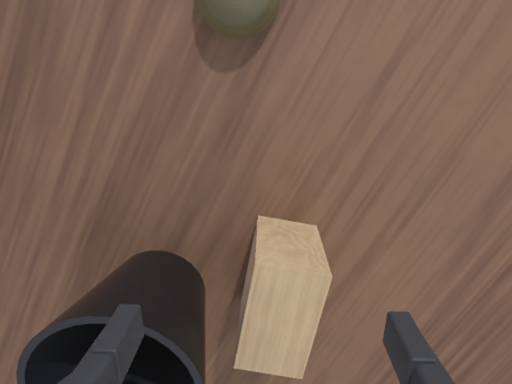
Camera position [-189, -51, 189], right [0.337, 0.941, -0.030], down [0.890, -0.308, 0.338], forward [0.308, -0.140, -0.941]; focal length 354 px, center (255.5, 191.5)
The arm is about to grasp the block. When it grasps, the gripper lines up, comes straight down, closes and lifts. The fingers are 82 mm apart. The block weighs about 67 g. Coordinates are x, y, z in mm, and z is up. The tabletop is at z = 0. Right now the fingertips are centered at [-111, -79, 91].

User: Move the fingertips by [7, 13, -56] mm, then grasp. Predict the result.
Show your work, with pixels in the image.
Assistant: Open fingertips: [209, 246] and [377, 250]
Their height above the table: 35 mm
Way in: clear.
The fingers overlap it by 18 mm from their tips.
Width at the pads: 35 mm
Once gripped, the pads press on it about 5° from head-on.
Weight: about 67 g
Center of mass: [278, 291], 30 mm horizontally from the middle of where it's gripped
The pads can hold that.
Answer: It's held firmly, and lifts cleanly.
